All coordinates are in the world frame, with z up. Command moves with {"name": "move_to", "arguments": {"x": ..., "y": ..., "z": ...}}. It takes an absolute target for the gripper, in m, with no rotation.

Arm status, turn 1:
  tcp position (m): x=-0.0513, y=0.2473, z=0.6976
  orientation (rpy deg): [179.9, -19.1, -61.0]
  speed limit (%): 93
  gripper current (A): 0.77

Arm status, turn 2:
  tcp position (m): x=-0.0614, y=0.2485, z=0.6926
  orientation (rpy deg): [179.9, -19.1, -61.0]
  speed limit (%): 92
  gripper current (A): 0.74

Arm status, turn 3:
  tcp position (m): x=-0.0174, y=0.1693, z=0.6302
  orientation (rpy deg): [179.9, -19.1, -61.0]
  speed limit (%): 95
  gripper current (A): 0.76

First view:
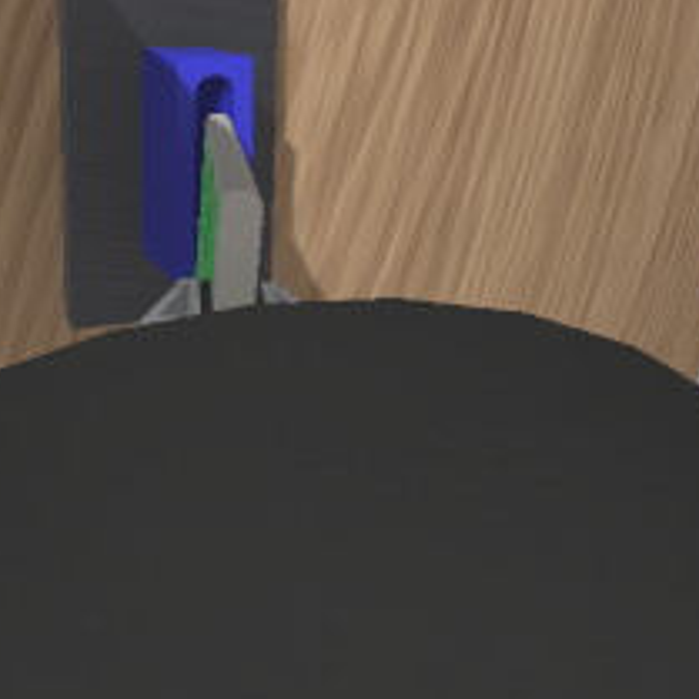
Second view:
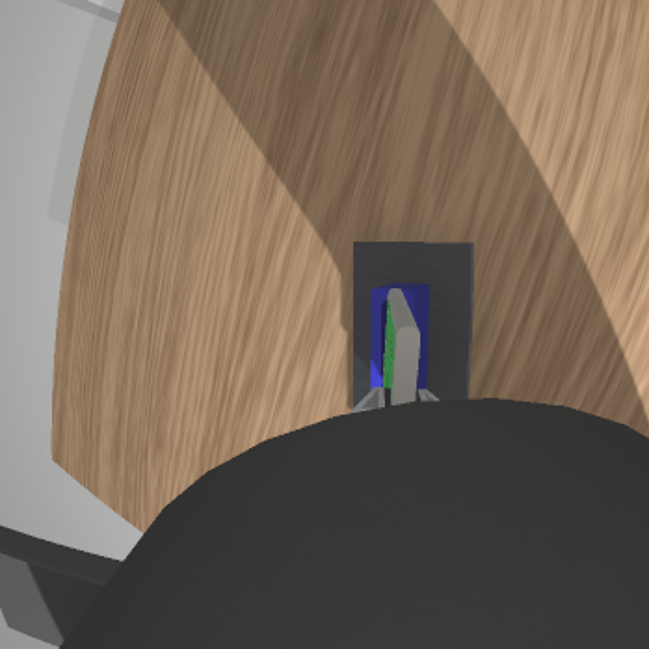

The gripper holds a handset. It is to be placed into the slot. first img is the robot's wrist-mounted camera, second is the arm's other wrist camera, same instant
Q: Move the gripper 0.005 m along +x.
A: {"name": "move_to", "arguments": {"x": -0.0124, "y": 0.1693, "z": 0.6302}}

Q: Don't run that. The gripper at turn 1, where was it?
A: x=-0.0513, y=0.2473, z=0.6976
